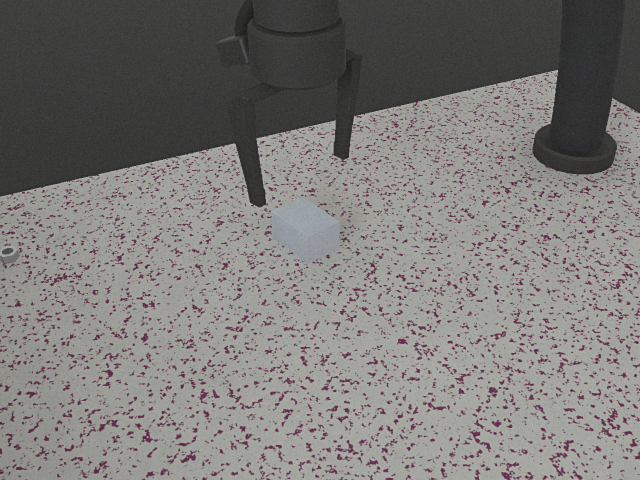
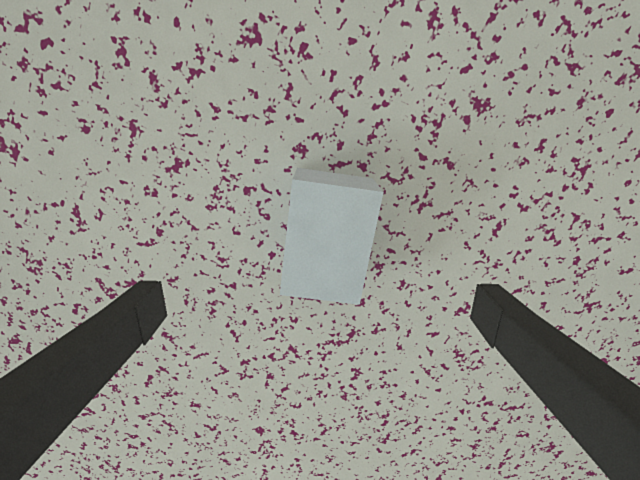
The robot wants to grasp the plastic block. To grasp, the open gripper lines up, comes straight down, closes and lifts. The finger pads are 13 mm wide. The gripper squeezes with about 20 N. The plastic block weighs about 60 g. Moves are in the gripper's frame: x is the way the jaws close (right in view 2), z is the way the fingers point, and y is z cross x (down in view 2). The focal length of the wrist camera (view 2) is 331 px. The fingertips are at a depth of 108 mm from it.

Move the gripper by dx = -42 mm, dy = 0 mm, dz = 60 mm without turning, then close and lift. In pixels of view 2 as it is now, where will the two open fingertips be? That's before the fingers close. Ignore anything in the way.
(132, 234) and (336, 236)

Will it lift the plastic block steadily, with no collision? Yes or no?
No
